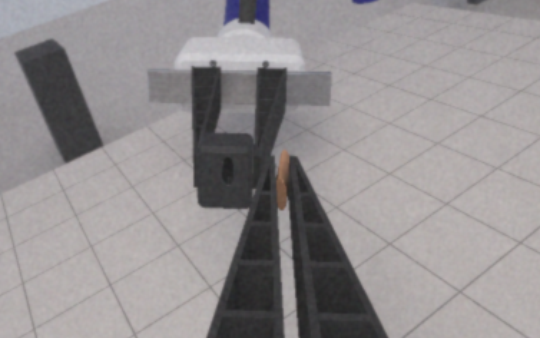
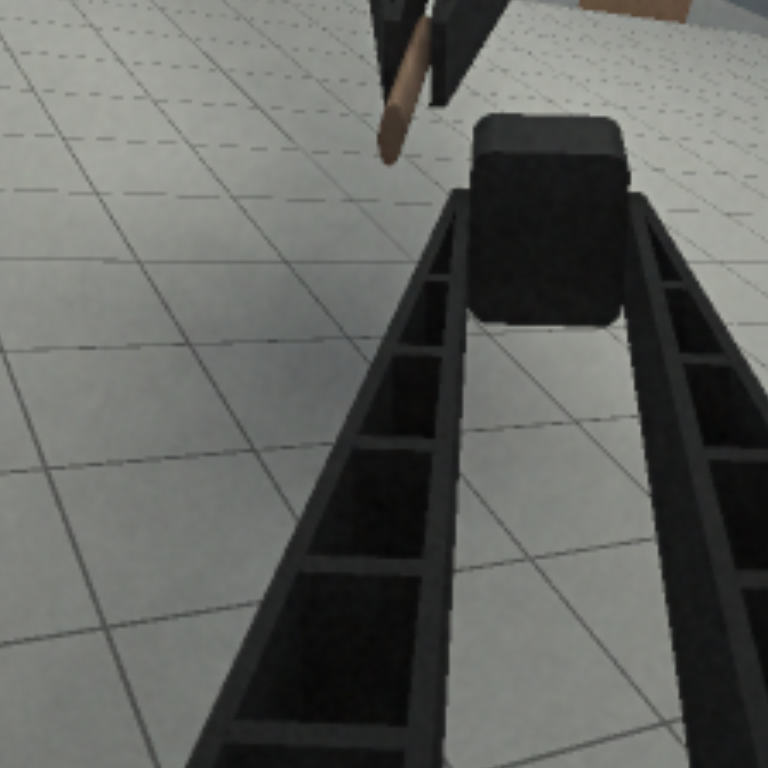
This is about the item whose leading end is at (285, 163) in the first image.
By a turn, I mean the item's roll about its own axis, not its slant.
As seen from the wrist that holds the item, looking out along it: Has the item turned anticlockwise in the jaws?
Yes
